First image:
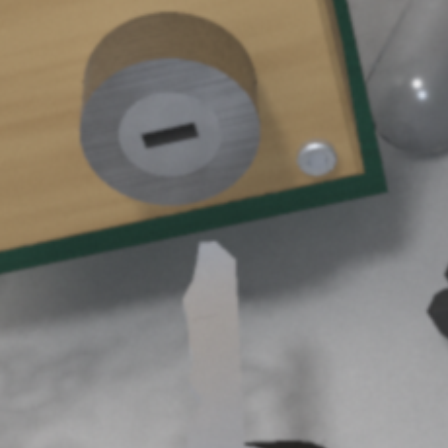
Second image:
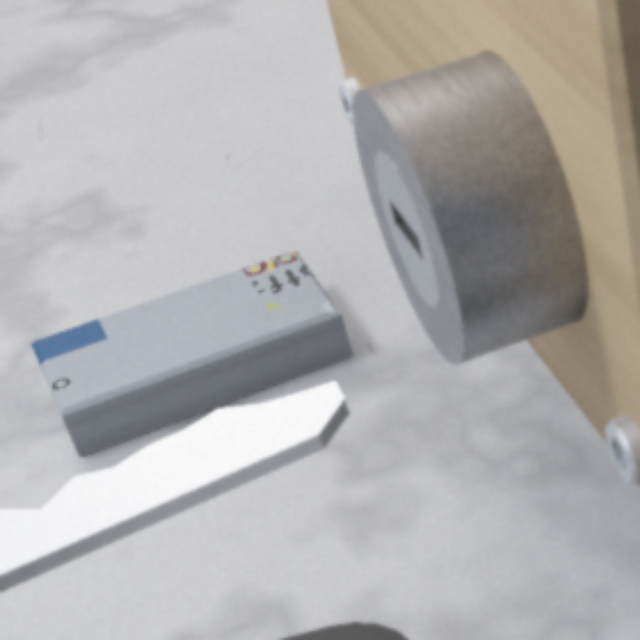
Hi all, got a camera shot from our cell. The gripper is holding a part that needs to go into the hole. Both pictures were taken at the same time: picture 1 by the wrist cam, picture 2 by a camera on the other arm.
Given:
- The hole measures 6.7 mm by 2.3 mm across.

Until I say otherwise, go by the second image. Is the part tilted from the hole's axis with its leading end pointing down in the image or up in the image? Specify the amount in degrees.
up, 4 degrees
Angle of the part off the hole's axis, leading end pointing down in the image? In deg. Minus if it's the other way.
-4
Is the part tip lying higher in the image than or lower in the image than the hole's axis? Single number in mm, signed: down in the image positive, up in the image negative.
10.4
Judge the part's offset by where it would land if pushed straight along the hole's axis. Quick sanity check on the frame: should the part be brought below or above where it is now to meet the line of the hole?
Above
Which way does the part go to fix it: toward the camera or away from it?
Toward the camera, 4.9 mm.
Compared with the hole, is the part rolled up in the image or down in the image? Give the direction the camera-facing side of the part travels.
down
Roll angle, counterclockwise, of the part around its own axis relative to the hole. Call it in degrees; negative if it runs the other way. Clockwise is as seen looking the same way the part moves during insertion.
-13
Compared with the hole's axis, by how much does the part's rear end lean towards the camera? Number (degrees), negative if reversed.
-4
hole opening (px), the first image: x=170, y=135
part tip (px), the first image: x=208, y=247
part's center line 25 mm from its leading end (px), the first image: x=213, y=414
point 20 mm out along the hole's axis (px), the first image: x=169, y=243
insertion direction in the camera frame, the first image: [-0.02, -0.68, 0.74]
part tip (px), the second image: x=342, y=397
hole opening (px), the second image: x=407, y=230
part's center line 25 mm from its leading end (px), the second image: x=35, y=532
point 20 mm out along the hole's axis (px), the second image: x=150, y=316
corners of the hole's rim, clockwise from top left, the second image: x=389, y=198, x=418, y=237, x=424, y=263, x=395, y=224
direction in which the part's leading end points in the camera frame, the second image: [0.88, -0.42, 0.21]
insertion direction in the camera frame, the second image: [0.89, -0.36, 0.29]
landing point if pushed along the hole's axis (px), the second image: x=442, y=361
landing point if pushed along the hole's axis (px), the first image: x=206, y=203
